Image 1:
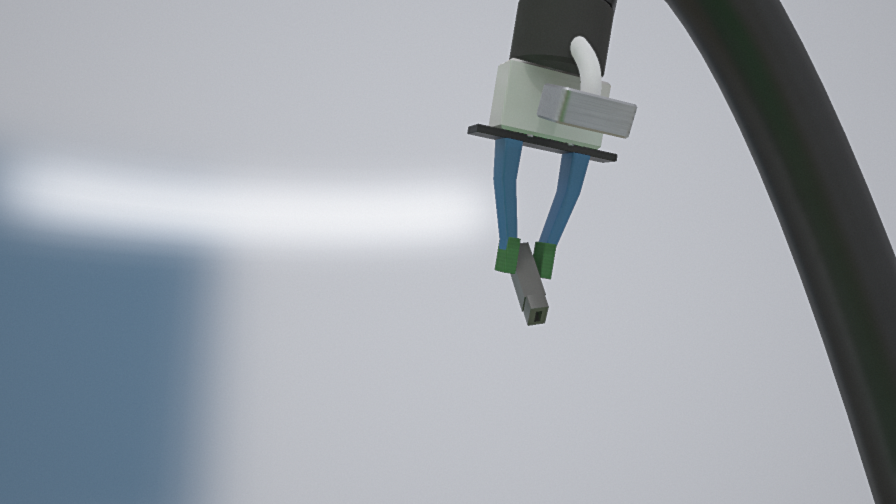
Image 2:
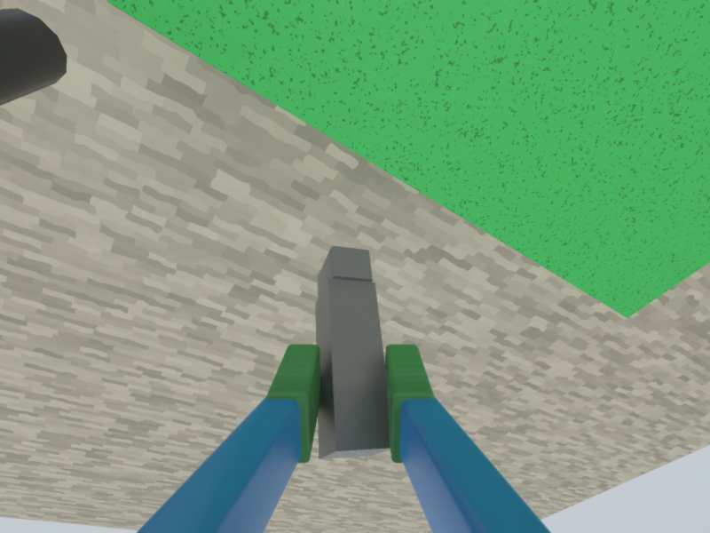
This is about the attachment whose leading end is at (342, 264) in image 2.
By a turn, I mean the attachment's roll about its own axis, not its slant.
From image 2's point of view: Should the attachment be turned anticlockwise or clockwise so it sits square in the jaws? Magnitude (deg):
anticlockwise, 18.7°
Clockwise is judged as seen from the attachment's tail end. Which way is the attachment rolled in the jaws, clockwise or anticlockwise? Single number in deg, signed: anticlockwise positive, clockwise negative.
-18.7
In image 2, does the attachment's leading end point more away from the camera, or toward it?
away
